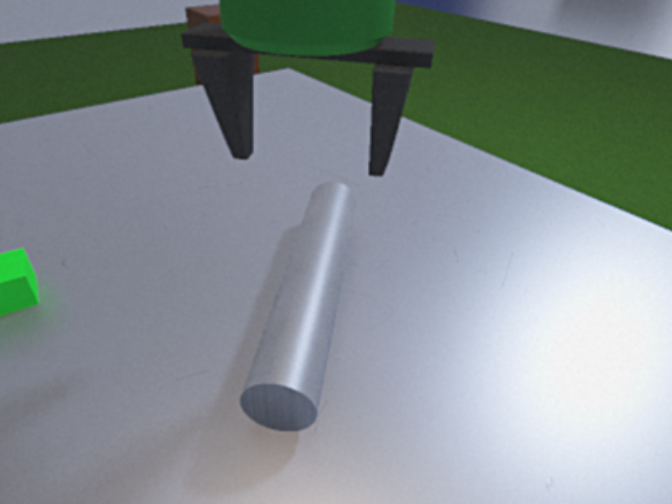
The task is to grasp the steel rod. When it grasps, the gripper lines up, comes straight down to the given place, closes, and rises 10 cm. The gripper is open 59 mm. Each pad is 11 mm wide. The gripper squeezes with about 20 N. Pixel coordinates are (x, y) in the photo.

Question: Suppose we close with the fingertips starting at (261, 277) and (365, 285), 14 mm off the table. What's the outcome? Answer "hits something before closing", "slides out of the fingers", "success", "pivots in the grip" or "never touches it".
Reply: success
